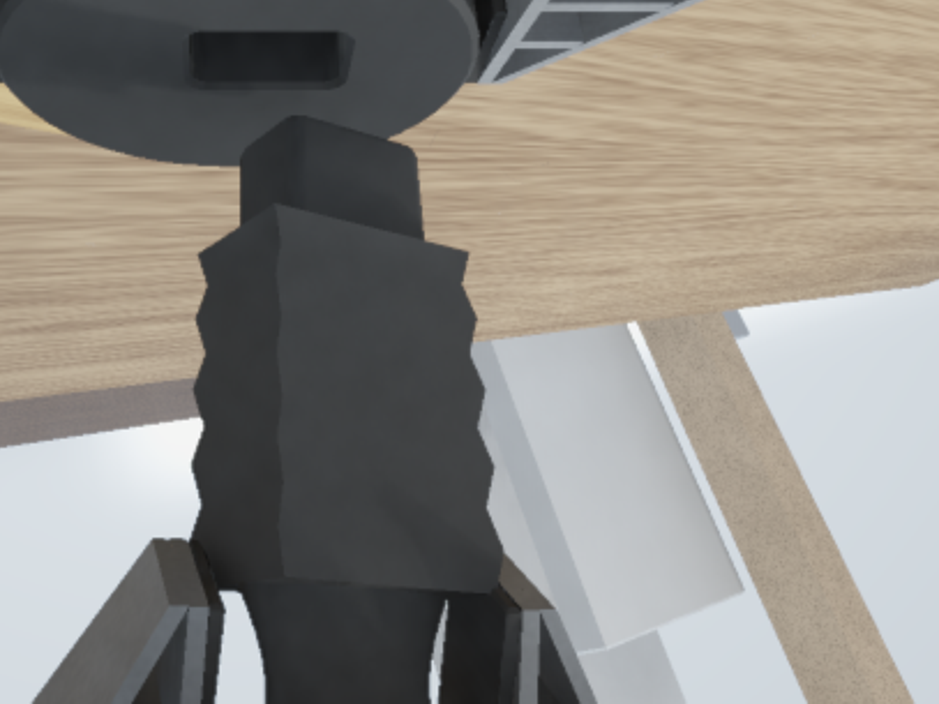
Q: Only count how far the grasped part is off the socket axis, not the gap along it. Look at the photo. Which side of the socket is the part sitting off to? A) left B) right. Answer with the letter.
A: B

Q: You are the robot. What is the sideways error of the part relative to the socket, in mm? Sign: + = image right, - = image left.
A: +7 mm

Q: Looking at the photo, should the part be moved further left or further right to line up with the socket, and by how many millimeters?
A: Further left, 7 mm

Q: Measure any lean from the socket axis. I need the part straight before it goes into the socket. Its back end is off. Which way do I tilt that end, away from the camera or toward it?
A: Away from the camera.

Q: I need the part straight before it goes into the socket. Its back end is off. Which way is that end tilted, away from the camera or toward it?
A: Toward the camera.

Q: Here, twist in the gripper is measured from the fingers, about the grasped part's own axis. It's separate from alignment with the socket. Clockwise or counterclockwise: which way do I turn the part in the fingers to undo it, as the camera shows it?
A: counterclockwise

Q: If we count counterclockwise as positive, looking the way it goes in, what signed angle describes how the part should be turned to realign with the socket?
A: 29°

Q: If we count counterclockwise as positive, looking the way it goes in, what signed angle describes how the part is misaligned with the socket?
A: -29°

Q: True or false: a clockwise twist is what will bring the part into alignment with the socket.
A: False

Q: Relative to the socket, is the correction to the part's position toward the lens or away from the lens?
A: Toward the lens

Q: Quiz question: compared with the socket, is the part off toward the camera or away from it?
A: Away from it
